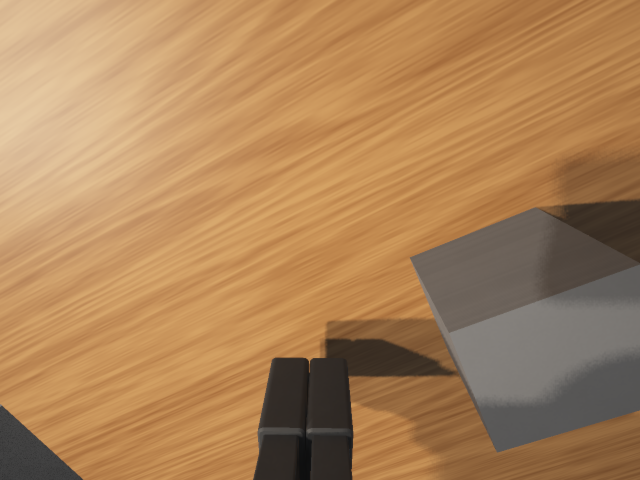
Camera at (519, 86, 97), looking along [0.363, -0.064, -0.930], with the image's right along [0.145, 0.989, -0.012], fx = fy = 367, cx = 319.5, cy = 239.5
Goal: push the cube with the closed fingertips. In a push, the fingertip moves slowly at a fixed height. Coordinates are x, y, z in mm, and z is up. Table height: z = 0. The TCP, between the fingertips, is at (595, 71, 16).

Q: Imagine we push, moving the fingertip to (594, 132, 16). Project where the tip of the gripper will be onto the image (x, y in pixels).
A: (529, 360)

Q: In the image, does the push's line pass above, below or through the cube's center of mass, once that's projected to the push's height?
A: Below it

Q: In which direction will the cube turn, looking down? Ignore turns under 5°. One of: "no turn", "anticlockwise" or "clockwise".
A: anticlockwise

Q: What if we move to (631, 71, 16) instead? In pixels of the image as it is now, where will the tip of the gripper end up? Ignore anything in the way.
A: (327, 475)

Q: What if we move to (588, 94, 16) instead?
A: (387, 359)

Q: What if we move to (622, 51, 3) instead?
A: (267, 427)
